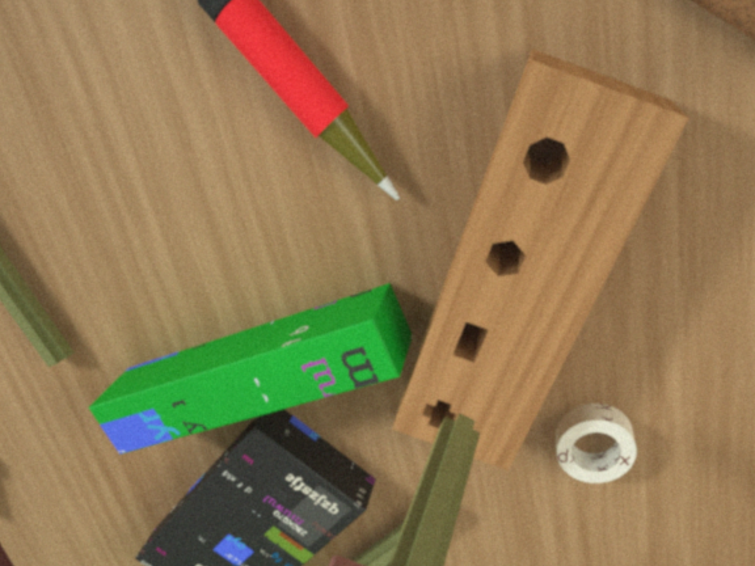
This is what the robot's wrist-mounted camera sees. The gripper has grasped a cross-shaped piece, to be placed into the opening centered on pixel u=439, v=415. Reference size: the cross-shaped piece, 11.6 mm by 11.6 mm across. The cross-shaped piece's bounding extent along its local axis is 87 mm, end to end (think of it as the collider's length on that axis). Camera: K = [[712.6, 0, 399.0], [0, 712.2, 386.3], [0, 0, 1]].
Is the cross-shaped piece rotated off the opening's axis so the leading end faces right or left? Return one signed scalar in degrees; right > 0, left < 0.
+5
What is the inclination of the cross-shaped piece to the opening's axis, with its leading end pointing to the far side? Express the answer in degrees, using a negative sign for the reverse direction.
+1
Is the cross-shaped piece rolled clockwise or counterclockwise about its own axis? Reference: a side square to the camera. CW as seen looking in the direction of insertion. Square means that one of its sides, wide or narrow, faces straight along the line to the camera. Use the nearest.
clockwise
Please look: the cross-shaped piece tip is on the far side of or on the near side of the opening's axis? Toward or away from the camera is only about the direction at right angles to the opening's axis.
near side
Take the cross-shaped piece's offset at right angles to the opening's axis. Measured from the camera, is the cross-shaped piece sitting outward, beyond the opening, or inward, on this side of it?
Inward
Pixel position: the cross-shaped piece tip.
(459, 431)
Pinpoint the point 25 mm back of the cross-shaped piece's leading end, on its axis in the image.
(443, 479)
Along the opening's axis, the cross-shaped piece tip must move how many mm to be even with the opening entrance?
39.2 mm
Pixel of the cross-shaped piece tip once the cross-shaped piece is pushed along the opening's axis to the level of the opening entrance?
(470, 368)
